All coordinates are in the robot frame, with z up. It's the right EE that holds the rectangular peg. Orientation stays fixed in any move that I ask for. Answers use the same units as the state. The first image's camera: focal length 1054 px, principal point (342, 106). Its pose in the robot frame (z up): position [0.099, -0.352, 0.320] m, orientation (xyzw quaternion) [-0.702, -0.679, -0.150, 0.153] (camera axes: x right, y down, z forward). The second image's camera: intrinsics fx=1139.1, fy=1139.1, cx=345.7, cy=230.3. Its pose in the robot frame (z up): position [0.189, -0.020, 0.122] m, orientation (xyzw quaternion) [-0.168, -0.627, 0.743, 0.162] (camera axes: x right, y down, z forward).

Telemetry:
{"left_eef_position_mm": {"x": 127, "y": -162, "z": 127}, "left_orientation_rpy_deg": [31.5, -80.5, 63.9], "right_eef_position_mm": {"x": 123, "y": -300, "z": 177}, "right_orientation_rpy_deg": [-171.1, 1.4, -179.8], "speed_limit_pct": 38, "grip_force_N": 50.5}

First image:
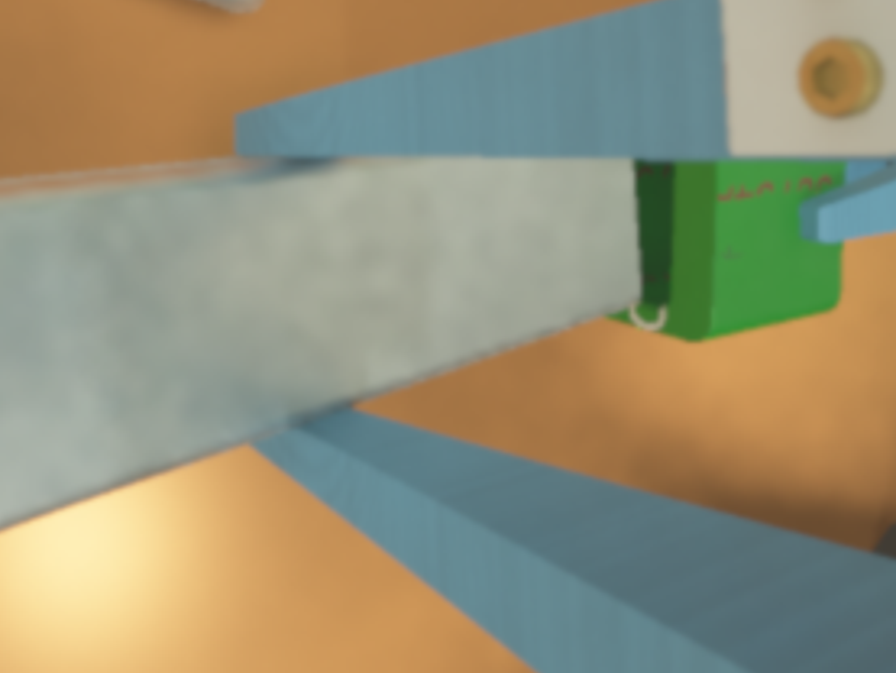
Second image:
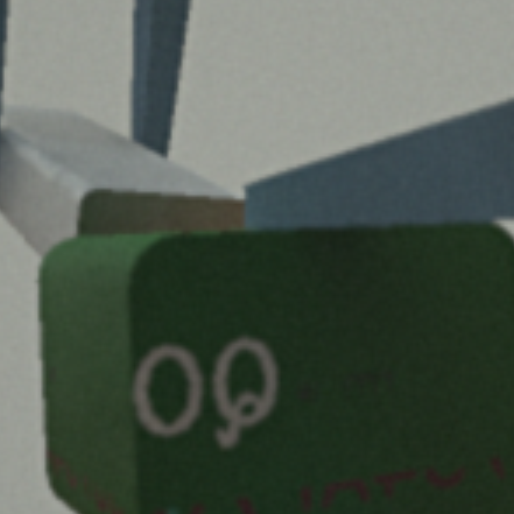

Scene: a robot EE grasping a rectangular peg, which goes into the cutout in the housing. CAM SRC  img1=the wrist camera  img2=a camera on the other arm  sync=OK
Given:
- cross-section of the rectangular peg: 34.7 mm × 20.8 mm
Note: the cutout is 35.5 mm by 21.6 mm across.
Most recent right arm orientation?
[-171.1, 1.4, -179.8]
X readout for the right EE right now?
123
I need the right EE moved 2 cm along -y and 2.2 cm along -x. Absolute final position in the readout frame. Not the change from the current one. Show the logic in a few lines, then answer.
Now at {"x": 123, "y": -300, "z": 177}
Move by {"x": -22, "y": -20, "z": 0}
x: 123 - 22 = 101
y: -300 - 20 = -320
z: 177 + 0 = 177
So: {"x": 101, "y": -320, "z": 177}
